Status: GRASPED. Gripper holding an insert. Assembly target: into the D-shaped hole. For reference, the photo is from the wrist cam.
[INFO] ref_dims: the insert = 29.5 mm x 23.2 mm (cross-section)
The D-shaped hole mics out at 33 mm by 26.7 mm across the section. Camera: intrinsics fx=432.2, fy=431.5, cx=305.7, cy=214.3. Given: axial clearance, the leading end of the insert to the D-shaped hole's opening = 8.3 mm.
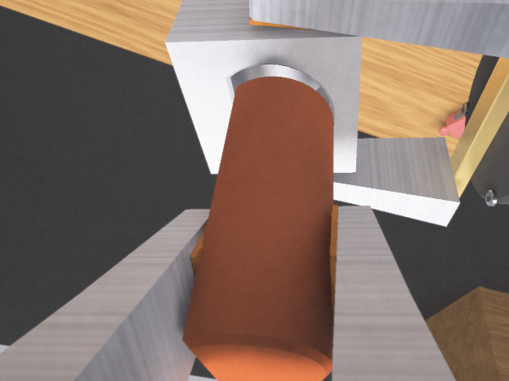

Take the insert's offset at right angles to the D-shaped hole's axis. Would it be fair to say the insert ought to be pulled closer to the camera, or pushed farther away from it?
pushed
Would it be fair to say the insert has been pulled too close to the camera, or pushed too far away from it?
pulled
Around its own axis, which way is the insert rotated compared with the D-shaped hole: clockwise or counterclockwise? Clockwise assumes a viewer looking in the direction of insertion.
counterclockwise
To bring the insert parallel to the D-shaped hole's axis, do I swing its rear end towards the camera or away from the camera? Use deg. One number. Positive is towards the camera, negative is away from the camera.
0
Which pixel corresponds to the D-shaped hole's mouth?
(273, 116)
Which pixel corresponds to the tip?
(278, 120)
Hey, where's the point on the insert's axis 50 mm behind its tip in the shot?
(257, 293)
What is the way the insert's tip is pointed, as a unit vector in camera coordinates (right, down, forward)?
[0.04, -0.81, 0.59]
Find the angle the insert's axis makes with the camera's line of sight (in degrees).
42°
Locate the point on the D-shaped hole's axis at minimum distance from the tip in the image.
(271, 136)
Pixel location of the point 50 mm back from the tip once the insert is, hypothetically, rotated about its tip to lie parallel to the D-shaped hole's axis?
(257, 293)
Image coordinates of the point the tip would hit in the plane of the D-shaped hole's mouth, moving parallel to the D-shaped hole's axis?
(280, 100)
